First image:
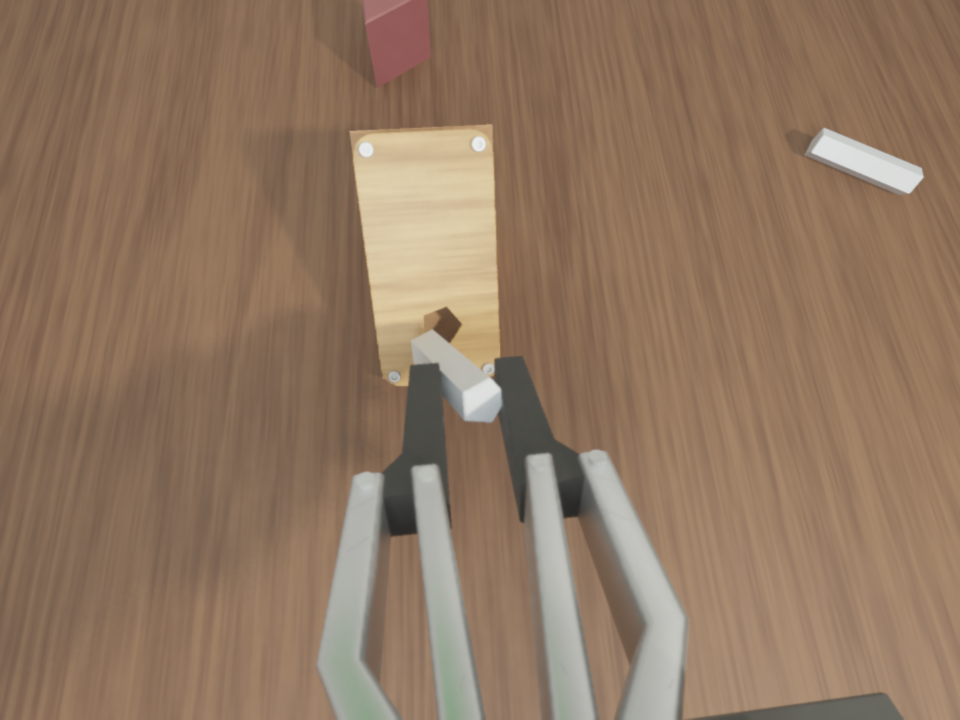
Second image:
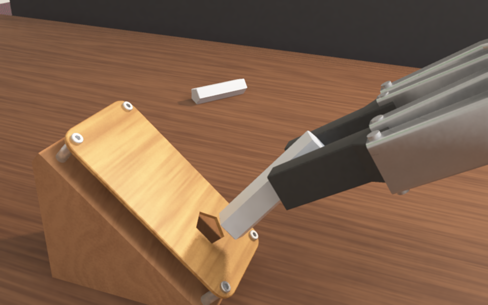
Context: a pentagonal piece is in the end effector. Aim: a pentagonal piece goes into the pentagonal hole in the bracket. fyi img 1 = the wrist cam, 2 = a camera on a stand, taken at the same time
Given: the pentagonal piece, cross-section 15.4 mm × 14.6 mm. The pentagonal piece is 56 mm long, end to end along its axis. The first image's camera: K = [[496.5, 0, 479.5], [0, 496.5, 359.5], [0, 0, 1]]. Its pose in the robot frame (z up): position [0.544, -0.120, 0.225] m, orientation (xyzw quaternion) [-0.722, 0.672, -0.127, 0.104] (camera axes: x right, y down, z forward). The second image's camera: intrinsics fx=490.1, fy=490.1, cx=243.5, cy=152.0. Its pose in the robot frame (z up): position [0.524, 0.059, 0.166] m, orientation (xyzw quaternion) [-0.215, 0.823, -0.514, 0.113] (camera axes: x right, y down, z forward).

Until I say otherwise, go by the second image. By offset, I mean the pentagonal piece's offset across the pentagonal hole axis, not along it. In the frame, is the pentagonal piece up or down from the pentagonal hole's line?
It's down from the line in the frame.
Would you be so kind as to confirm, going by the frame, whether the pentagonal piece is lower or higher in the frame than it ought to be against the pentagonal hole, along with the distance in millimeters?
Lower, 5.7 mm
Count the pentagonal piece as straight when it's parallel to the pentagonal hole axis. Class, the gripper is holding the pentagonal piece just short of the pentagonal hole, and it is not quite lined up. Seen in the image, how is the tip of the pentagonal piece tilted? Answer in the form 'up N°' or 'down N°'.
down 5°
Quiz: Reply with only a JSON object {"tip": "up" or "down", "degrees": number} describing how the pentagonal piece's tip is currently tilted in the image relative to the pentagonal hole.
{"tip": "down", "degrees": 5}
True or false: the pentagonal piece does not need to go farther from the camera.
False
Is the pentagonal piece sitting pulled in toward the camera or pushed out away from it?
Pulled in toward the camera, 5.3 mm.
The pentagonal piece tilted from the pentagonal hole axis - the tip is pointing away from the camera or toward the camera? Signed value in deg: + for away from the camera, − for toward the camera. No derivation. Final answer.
-17
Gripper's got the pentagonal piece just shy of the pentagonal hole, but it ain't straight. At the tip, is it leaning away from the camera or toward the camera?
Toward
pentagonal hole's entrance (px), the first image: (441, 326)
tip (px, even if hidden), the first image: (427, 348)
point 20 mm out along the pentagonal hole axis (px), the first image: (443, 342)
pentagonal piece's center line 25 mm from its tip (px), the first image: (449, 369)
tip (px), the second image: (229, 227)
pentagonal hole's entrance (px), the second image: (209, 227)
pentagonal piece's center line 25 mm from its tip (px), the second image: (268, 191)
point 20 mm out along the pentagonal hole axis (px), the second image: (236, 206)
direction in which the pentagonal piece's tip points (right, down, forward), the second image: [-0.70, 0.67, 0.23]
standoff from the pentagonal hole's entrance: 13.3 mm
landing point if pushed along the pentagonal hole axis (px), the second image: (211, 241)
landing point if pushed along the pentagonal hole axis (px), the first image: (427, 337)
